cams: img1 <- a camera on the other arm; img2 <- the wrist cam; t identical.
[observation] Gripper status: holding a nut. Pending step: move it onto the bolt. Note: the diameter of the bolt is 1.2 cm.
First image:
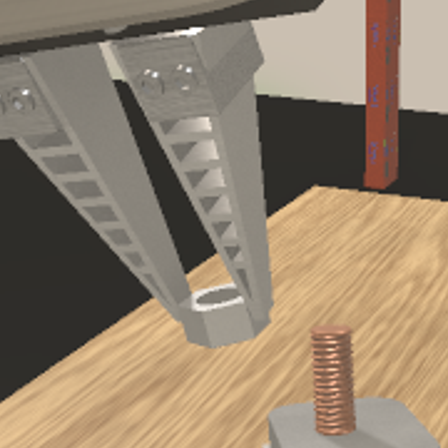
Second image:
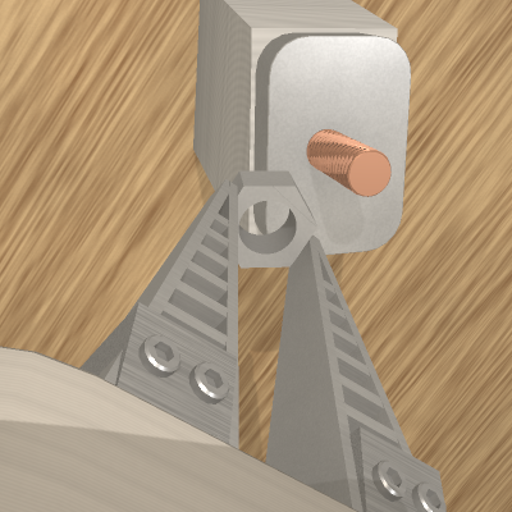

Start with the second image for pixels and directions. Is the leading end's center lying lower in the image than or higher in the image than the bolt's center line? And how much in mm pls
6 mm lower
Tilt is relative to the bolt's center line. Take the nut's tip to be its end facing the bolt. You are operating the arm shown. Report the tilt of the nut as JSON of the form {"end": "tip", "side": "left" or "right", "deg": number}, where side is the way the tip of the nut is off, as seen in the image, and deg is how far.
{"end": "tip", "side": "right", "deg": 10}
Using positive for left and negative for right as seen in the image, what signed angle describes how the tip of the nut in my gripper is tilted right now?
-10°
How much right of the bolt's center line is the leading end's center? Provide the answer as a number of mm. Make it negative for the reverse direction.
-28
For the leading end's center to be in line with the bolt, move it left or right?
Right
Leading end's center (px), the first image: (229,332)
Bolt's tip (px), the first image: (330,328)
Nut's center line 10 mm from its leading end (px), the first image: (220,296)
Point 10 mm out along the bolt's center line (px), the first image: (329,292)
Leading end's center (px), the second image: (262,209)
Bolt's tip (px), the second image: (370,174)
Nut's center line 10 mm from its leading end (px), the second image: (267,227)
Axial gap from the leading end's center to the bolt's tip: 2 mm
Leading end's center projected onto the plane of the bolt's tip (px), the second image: (259,207)
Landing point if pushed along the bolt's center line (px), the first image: (230,340)
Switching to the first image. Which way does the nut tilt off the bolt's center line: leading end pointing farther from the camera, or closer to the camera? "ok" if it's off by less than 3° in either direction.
Farther
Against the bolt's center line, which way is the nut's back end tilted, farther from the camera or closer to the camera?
Closer
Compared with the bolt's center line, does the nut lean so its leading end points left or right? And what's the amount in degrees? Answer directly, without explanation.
9° right
